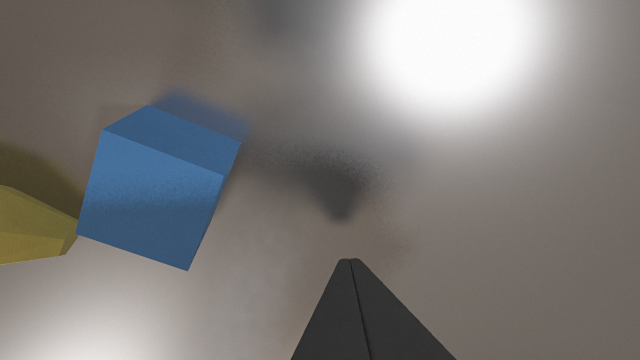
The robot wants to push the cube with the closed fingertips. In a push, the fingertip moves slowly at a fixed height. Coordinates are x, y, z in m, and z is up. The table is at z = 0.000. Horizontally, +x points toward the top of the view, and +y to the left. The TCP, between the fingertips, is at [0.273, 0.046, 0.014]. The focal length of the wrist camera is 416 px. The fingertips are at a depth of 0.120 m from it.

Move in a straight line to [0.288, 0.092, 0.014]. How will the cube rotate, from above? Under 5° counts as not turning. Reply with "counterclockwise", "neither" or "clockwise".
clockwise
